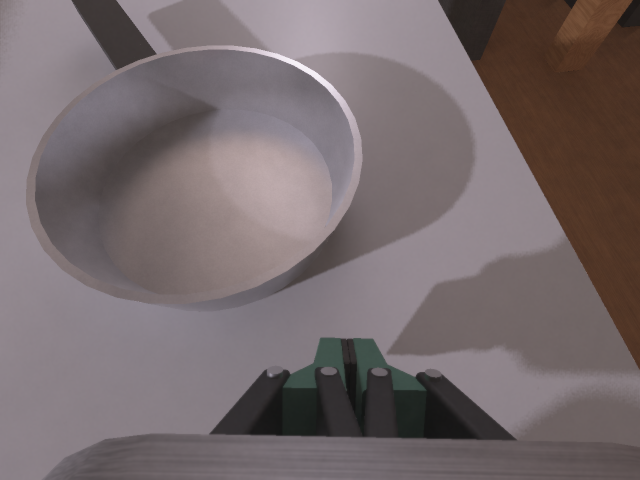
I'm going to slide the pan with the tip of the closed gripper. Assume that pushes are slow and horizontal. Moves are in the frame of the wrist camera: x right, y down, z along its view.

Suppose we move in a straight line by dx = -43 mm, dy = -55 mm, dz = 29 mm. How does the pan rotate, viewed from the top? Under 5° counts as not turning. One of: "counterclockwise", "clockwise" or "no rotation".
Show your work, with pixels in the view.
The push goes from [345, 366] to [243, 220].
In the view, it goes mostly up.
The center of mass is at [206, 171]. Projected to the push's height, it's at [201, 158].
The push's line passes through the center of mass.
Pushing up, through the center of mass, slides it with almost no turn.
Answer: no rotation

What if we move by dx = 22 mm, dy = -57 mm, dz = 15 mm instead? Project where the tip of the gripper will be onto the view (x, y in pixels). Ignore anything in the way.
[396, 212]

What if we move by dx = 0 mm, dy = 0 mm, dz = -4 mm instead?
[346, 370]
